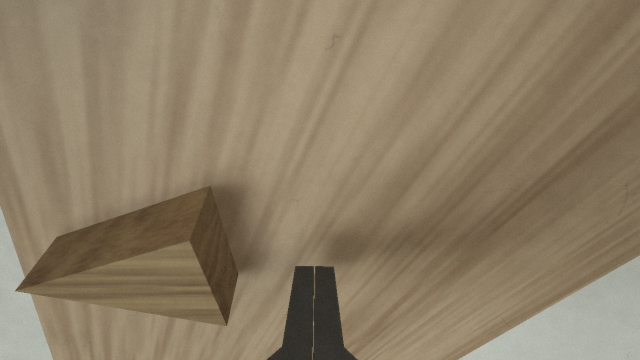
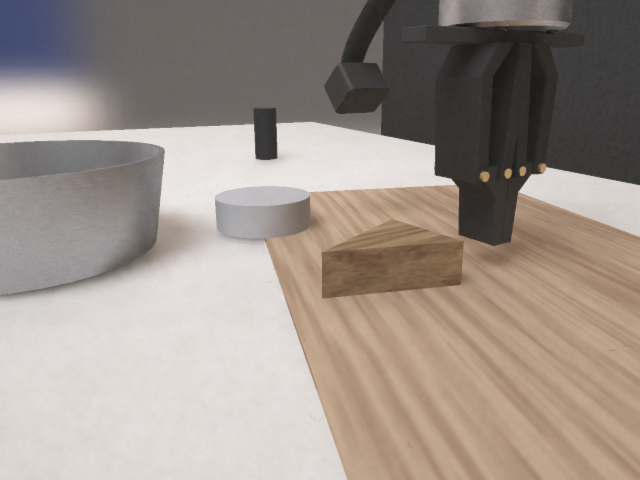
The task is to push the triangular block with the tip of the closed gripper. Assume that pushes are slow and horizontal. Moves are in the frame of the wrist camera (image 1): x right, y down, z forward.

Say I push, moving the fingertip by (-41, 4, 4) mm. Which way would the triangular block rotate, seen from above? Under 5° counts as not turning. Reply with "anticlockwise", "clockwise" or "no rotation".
clockwise

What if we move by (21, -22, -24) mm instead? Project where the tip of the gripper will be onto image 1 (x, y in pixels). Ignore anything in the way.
(391, 232)

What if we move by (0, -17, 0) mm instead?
(314, 237)

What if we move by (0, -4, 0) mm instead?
(314, 272)
